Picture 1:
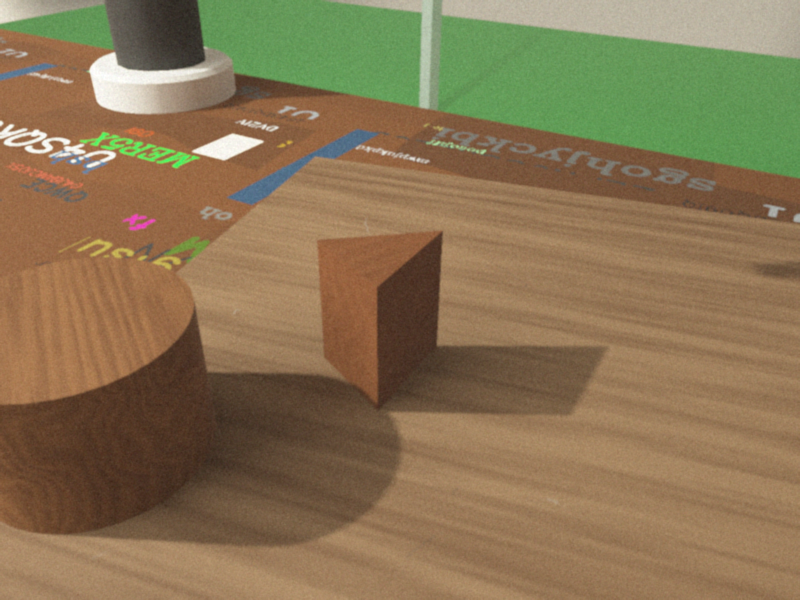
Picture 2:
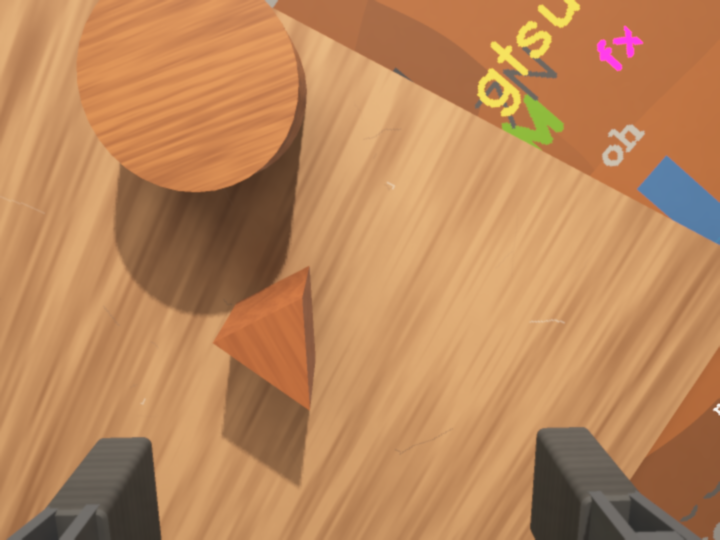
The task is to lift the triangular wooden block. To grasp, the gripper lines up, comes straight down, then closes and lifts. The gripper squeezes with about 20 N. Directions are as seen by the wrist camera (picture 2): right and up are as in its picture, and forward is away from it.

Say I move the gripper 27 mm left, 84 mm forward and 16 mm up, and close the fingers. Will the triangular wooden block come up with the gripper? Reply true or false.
true

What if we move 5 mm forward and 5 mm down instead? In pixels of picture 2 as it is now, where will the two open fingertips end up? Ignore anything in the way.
(166, 508) and (524, 498)

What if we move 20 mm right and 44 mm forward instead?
(300, 423) and (560, 417)

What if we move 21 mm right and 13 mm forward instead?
(288, 464) and (617, 456)

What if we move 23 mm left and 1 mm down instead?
(26, 495) and (403, 485)

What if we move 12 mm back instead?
(130, 519) and (554, 508)

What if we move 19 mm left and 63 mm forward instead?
(168, 405) and (399, 400)

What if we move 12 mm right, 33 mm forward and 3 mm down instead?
(258, 451) and (541, 444)
